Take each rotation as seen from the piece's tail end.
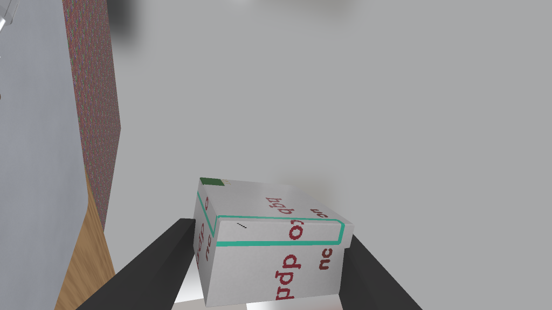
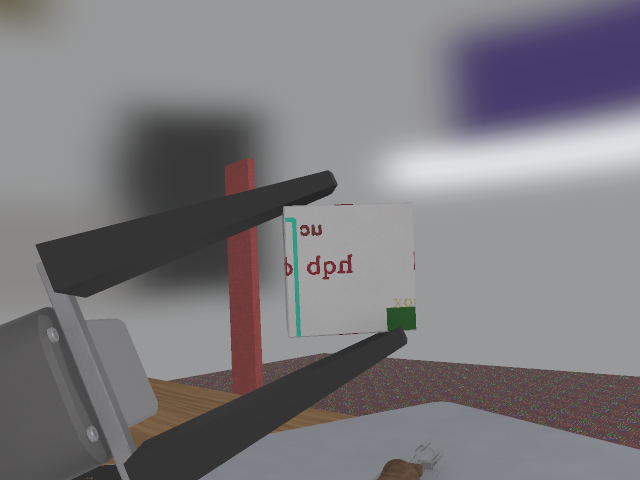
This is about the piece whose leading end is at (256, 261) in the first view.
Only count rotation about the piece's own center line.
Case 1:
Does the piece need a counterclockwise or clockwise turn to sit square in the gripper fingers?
clockwise

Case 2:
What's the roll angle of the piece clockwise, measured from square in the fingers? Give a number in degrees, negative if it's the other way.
-21
